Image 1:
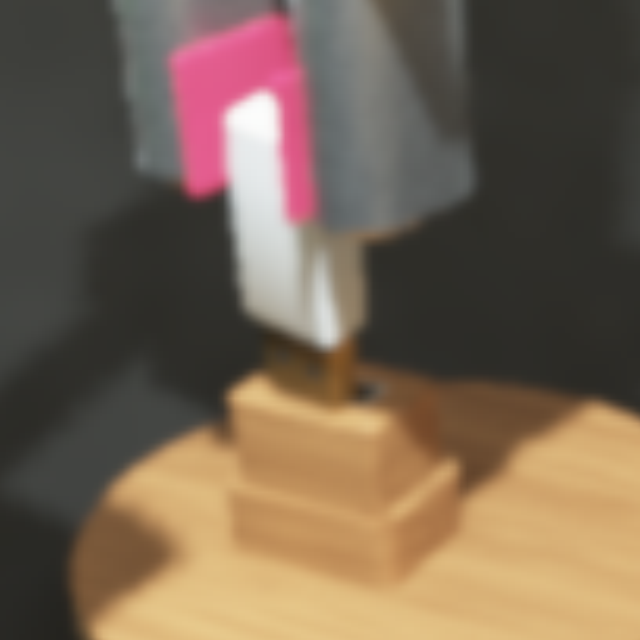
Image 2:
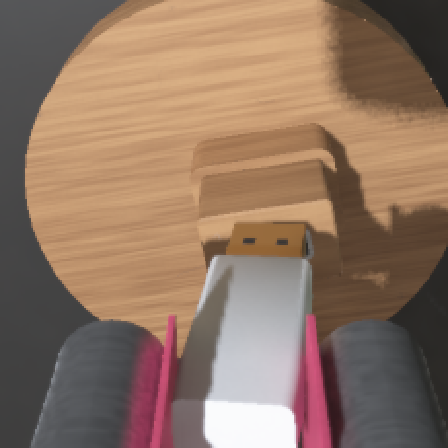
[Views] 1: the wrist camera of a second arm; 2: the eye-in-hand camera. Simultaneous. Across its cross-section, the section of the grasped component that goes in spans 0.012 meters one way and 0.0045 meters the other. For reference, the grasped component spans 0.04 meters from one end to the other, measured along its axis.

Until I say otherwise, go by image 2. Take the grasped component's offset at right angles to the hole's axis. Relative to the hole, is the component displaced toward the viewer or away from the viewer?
Toward the viewer

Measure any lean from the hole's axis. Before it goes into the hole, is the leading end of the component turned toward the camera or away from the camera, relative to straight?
away

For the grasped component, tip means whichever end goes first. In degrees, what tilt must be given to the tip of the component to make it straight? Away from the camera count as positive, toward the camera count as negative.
-7°

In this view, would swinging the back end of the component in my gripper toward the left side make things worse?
Yes

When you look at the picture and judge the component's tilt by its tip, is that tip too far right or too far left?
The tip is too far right.

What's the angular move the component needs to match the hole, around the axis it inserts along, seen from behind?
7 degrees counterclockwise

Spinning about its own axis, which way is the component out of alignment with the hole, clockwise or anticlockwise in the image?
It's out clockwise.

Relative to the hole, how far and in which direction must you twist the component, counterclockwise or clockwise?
Twist it 7° counterclockwise.

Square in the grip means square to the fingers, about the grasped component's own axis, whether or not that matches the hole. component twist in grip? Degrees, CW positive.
-3°
